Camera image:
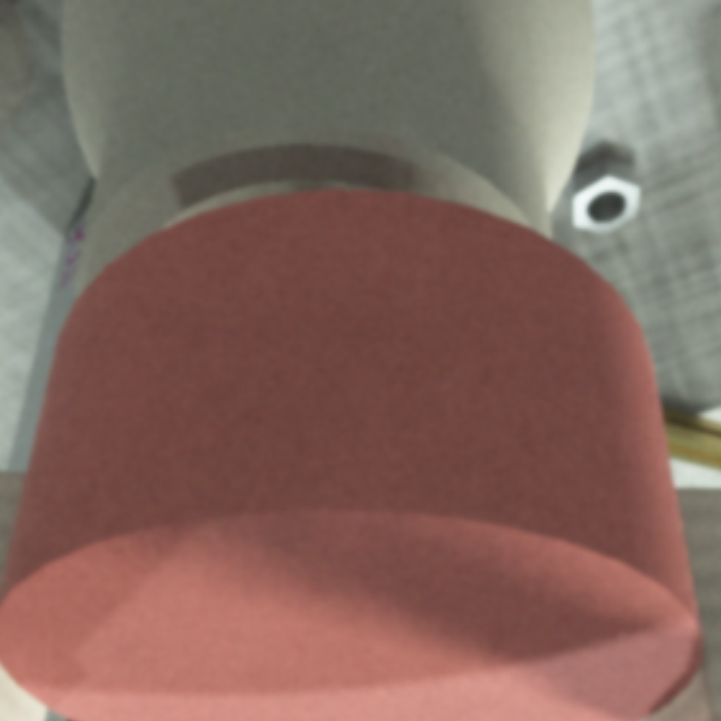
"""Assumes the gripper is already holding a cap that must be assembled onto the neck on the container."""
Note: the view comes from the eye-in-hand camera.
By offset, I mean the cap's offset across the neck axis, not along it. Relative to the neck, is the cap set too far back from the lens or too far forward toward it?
Too far forward toward the lens, 2.3 mm.
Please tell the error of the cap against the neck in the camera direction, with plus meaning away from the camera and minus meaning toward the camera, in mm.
-2.3 mm
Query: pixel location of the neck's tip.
(318, 344)
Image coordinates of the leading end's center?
(352, 427)
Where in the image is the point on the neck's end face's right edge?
(544, 354)
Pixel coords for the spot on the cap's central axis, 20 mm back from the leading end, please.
(348, 634)
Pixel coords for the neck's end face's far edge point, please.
(317, 471)
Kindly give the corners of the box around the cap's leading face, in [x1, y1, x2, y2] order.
[54, 188, 650, 561]
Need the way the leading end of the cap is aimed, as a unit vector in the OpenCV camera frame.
[0.02, -0.88, 0.47]
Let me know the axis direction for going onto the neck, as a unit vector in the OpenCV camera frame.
[0.02, -0.88, 0.47]
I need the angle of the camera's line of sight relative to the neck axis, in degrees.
48 deg
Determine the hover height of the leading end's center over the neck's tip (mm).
11.6 mm
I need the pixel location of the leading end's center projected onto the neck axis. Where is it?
(314, 441)
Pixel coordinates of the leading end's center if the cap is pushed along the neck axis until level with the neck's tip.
(354, 329)
